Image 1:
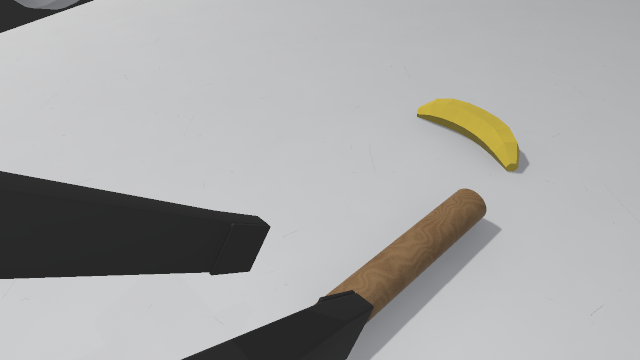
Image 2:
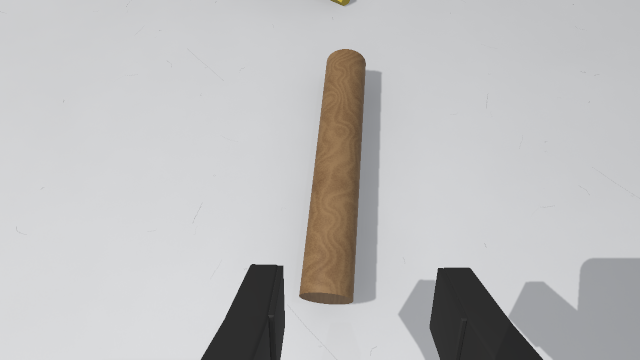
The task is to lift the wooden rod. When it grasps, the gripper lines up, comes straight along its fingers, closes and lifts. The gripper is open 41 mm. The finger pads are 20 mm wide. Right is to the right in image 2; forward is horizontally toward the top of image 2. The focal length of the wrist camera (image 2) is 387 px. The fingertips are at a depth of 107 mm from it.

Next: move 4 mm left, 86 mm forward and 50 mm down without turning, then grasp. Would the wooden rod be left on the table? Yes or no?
Yes

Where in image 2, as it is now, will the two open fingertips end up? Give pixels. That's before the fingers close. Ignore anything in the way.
(292, 140) and (375, 141)

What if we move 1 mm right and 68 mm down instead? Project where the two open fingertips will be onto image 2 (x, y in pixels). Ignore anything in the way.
(300, 328) and (396, 330)

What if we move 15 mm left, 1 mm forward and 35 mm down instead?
(250, 311) and (365, 313)
